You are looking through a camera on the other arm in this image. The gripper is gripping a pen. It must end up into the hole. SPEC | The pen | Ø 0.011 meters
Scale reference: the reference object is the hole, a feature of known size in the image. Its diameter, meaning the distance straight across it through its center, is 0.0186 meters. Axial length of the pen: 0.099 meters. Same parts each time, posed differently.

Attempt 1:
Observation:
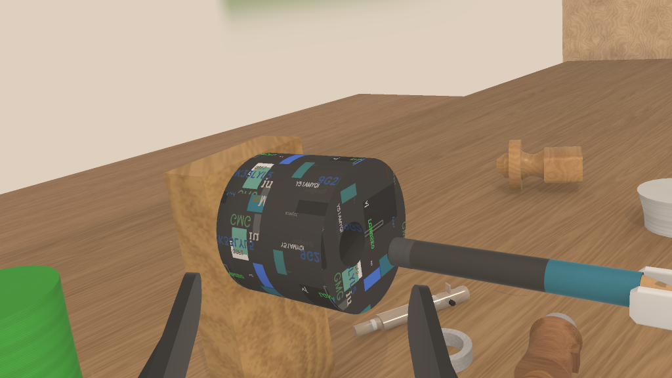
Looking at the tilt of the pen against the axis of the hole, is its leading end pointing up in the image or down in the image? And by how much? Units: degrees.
0°

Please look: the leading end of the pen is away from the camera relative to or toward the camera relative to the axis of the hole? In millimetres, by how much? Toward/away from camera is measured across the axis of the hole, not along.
0.0 mm

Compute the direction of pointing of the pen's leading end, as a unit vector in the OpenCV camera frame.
[-0.81, -0.08, 0.58]

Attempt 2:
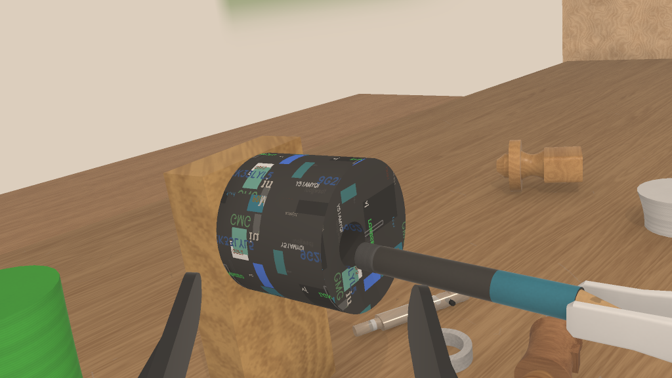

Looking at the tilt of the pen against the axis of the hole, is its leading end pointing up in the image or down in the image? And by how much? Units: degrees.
up, 2°

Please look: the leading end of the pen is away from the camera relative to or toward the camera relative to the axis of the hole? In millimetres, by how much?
away, 2.0 mm

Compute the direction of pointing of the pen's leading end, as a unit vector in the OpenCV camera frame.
[-0.76, -0.10, 0.65]

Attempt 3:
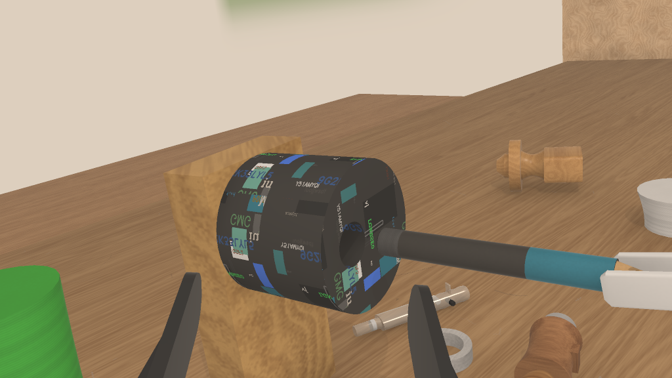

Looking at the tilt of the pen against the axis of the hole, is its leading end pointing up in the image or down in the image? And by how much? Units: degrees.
0°

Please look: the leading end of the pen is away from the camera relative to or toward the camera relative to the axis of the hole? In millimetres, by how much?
away, 4.2 mm

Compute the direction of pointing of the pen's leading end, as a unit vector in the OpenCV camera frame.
[-0.81, -0.08, 0.58]

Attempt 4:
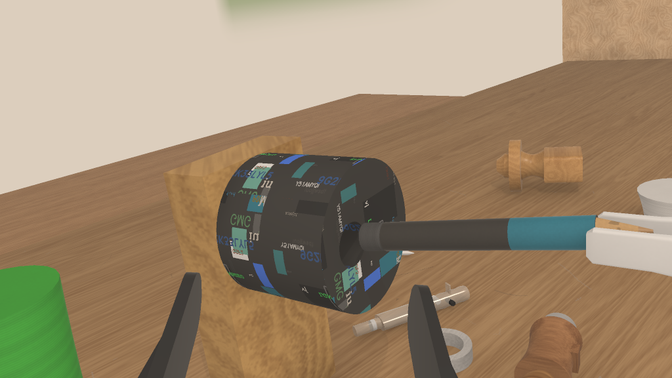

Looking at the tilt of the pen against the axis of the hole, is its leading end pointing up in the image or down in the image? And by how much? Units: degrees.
down, 8°

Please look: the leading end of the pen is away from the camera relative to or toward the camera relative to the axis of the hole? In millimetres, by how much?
toward, 2.1 mm

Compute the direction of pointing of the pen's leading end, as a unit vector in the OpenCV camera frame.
[-0.84, 0.06, 0.54]

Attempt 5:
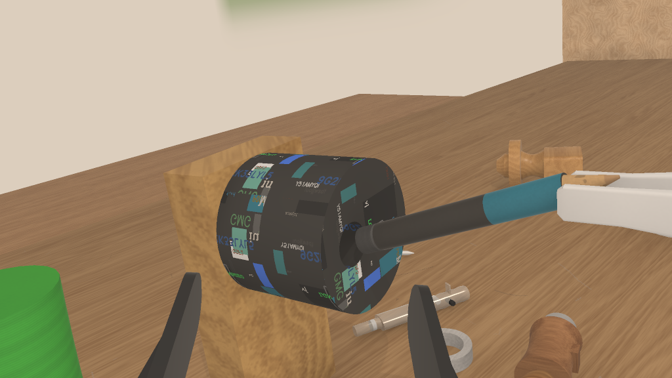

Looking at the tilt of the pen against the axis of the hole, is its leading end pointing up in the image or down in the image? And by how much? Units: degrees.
down, 18°

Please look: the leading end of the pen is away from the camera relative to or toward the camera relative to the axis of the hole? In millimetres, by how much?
away, 4.0 mm

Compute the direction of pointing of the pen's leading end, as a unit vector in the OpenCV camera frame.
[-0.73, 0.25, 0.64]

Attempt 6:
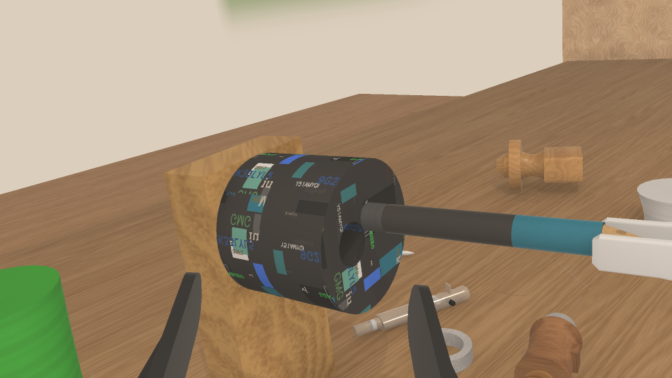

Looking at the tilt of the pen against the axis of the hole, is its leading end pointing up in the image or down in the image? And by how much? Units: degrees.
down, 1°

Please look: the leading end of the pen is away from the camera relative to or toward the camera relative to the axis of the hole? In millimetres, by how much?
toward, 4.9 mm

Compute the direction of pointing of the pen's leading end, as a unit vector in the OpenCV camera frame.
[-0.84, -0.06, 0.54]

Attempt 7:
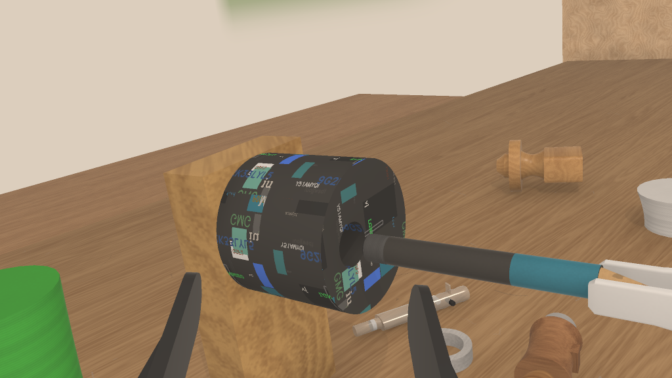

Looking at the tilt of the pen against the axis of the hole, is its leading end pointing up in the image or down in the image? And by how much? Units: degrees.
0°

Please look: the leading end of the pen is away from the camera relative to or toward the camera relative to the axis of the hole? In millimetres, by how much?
away, 0.4 mm

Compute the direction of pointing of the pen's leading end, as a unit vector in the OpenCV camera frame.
[-0.82, -0.07, 0.57]

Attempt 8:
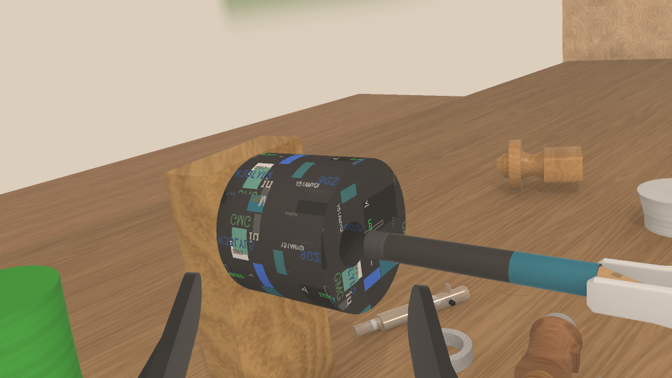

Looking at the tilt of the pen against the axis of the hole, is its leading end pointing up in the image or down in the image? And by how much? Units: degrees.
0°

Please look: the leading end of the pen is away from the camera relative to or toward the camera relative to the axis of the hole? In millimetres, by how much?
away, 1.0 mm

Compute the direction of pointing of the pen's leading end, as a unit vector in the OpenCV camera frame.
[-0.81, -0.08, 0.58]
